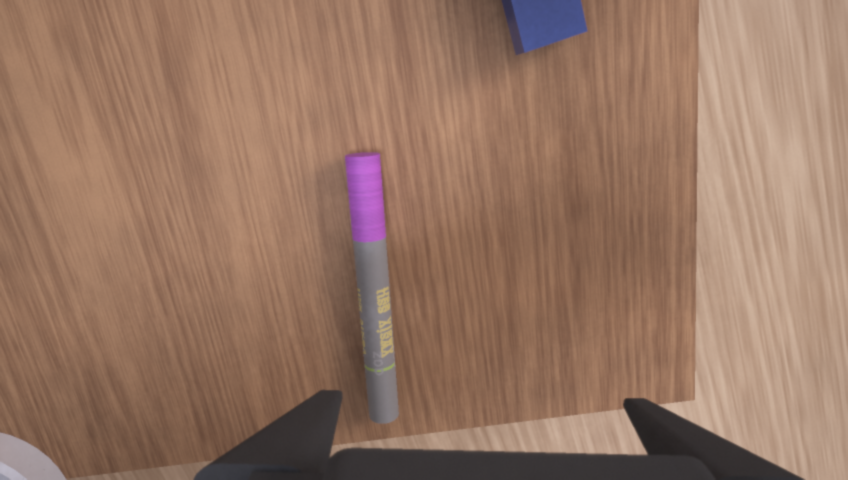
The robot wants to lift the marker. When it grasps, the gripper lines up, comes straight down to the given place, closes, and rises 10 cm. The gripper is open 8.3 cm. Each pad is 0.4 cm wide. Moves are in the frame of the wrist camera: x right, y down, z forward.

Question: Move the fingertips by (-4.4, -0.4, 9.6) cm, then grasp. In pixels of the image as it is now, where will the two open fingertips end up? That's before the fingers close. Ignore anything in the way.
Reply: (283, 327) and (455, 332)

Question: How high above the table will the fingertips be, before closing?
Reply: 2.3 cm

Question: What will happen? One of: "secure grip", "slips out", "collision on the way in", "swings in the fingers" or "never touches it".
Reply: never touches it
